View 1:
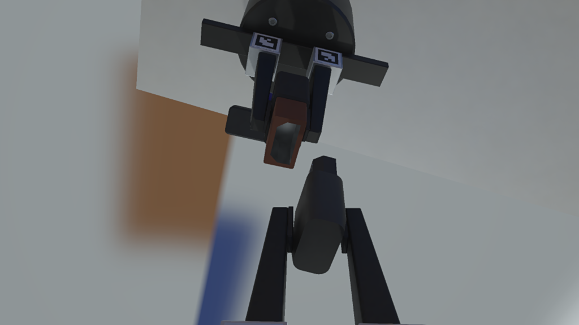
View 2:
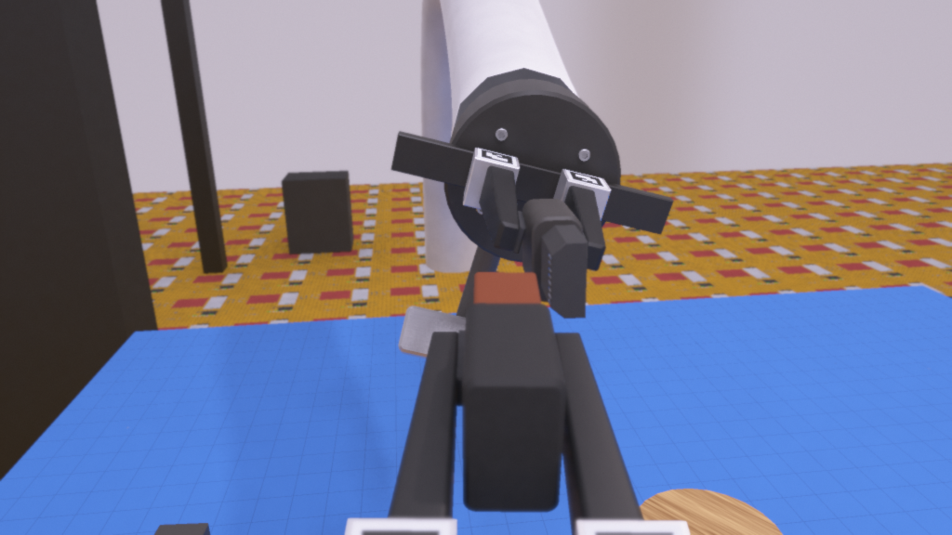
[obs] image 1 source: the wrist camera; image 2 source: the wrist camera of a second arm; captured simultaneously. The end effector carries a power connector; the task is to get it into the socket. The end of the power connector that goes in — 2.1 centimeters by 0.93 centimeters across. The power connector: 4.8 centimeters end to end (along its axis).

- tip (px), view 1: (318, 175)
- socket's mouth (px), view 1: (284, 143)
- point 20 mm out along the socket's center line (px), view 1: (282, 168)
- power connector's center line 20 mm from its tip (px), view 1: (318, 201)
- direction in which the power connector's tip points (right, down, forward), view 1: [0.07, -0.47, 0.88]
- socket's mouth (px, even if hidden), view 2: (504, 321)
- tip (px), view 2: (569, 281)
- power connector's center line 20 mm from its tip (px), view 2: (556, 258)
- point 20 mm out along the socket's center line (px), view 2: (501, 286)
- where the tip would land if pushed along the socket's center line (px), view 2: (575, 302)
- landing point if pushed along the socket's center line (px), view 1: (317, 160)

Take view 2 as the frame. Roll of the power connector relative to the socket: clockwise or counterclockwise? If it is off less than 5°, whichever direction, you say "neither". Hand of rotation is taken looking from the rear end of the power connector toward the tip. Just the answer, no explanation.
neither

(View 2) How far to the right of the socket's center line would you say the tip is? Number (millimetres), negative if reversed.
17.8

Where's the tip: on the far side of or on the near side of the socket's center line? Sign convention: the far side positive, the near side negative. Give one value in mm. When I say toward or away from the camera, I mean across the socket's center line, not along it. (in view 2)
-1.9

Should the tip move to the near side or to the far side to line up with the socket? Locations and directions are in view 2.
far side

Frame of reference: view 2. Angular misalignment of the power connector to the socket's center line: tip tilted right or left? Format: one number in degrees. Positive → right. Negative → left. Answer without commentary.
4.3

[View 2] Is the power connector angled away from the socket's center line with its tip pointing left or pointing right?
right

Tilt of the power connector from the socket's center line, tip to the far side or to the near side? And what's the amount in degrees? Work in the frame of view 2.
near side, 4.1°
